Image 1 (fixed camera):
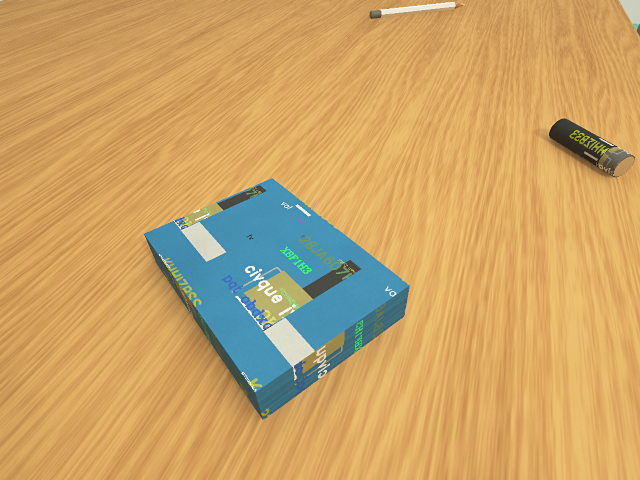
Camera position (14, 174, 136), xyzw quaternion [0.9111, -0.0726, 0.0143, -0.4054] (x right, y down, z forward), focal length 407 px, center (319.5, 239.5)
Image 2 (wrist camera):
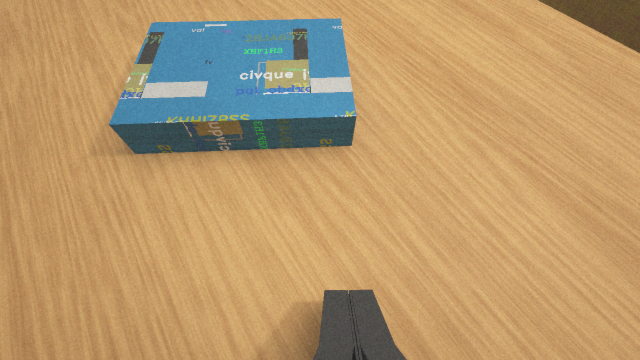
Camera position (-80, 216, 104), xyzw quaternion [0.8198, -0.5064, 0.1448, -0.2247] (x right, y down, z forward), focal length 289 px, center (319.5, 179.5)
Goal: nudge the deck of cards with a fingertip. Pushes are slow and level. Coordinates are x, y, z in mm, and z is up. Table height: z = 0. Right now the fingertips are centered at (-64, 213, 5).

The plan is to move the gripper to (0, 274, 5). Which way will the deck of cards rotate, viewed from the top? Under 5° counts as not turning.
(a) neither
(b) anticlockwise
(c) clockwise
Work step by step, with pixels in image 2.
The push goes from (347, 305) to (282, 109).
In image 2, it goes mostly up.
The center of mass is at (246, 80). Projected to the push's height, it's at (248, 87).
The push's line passes right of the center of mass.
Pushing up, right of the center of mass, turns it counterclockwise.
Answer: b
